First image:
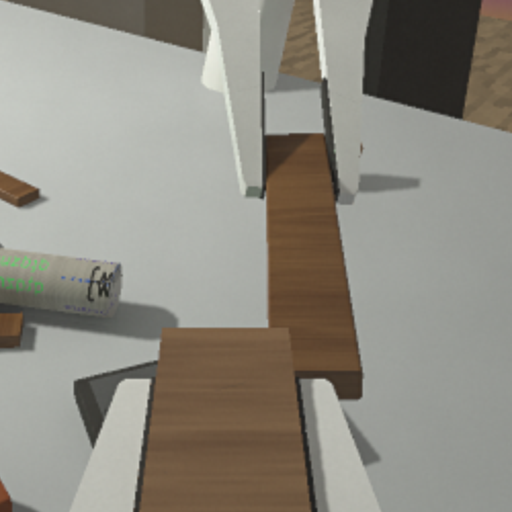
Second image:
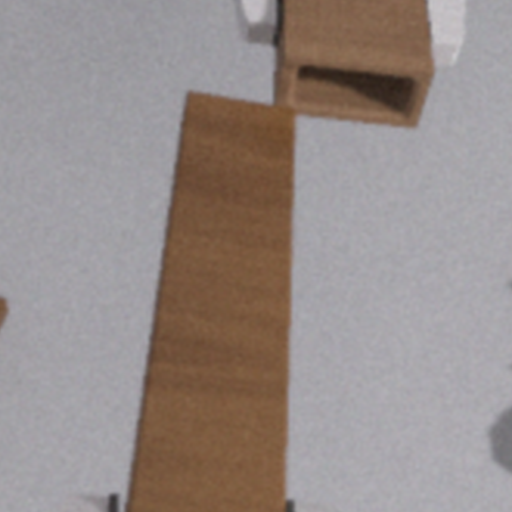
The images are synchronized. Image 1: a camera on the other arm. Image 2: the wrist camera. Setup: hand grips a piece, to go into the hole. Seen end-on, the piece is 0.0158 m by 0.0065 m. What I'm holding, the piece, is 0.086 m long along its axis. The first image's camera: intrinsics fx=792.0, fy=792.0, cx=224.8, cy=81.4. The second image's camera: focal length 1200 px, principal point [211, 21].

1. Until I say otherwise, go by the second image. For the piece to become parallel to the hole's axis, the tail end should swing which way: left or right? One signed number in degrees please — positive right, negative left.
1.4
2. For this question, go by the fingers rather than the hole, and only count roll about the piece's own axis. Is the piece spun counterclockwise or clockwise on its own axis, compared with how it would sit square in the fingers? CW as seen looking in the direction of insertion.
clockwise
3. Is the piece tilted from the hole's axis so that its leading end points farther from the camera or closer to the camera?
farther
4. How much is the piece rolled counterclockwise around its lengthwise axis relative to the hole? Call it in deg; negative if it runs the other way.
-2.3
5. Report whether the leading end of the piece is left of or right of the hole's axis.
left
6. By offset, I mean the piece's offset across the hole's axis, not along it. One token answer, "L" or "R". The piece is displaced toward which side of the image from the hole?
L
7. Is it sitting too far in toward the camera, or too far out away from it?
Too far out away from it
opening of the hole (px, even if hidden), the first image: [225, 356]
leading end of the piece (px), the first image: [315, 385]
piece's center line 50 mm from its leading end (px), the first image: [301, 219]
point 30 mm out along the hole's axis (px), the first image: [225, 259]
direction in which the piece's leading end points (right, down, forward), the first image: [-0.04, 0.40, -0.91]
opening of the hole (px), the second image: [352, 93]
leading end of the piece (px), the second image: [238, 116]
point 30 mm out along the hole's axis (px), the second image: [364, 266]
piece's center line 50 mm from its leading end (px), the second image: [212, 415]
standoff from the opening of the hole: 0.7 mm
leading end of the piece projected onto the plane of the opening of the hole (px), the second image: [238, 112]
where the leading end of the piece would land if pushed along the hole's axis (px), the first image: [316, 388]
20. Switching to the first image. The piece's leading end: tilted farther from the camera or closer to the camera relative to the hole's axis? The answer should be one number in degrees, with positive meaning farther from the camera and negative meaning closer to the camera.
4.7
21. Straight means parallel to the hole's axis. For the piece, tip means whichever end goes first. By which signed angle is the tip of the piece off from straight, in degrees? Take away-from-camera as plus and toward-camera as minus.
+4.7°
